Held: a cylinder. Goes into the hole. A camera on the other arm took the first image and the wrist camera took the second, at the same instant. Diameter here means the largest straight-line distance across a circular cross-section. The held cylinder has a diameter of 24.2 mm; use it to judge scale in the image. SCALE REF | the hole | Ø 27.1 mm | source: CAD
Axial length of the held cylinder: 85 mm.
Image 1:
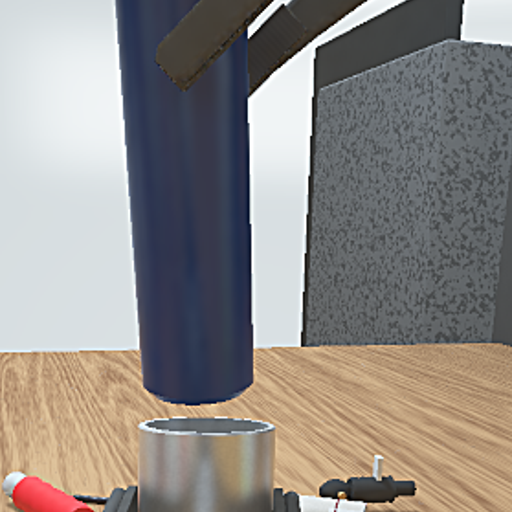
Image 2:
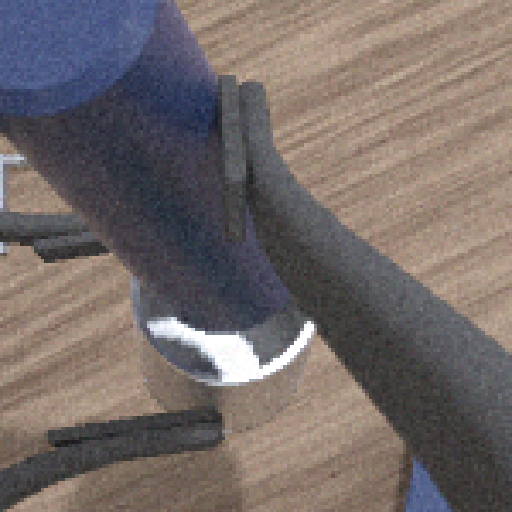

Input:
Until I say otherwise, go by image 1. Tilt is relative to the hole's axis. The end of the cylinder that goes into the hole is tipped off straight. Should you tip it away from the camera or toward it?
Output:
toward

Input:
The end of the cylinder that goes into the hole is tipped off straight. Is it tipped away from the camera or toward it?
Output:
away

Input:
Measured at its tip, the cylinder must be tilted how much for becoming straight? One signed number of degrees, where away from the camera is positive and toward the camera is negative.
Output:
-13.9°

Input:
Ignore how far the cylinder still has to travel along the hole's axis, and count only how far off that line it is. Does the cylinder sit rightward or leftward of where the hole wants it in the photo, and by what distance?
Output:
Leftward, 2.0 mm

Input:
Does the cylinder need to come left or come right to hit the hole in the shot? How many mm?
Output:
Right, 2.0 mm

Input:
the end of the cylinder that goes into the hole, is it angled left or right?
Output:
right
